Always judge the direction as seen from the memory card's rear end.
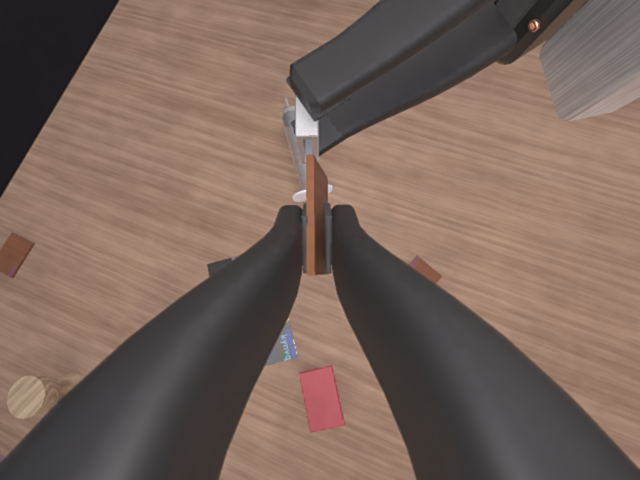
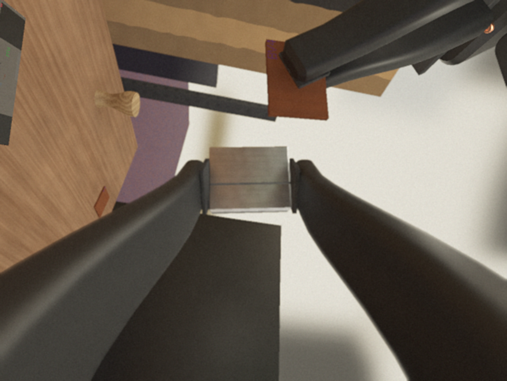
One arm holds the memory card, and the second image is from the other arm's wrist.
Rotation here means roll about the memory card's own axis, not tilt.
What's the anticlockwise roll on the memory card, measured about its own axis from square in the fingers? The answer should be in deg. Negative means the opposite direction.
10
